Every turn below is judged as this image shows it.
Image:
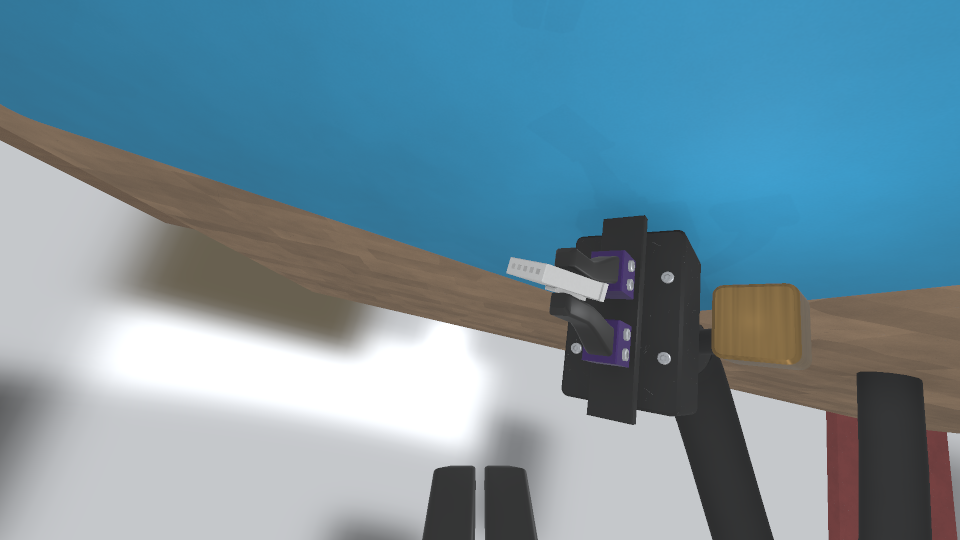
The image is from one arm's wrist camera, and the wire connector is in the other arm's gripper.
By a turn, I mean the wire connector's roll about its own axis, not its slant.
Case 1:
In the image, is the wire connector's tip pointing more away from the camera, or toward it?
toward

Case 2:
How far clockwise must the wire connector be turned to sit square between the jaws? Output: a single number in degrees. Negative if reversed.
-14

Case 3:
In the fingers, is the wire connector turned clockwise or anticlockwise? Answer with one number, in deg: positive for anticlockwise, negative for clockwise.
-14
